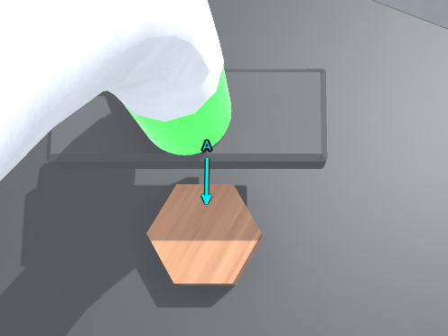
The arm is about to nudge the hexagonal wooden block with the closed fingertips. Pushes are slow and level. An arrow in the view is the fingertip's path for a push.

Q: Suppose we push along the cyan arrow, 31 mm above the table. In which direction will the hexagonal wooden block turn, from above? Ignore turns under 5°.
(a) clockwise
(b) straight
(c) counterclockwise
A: b
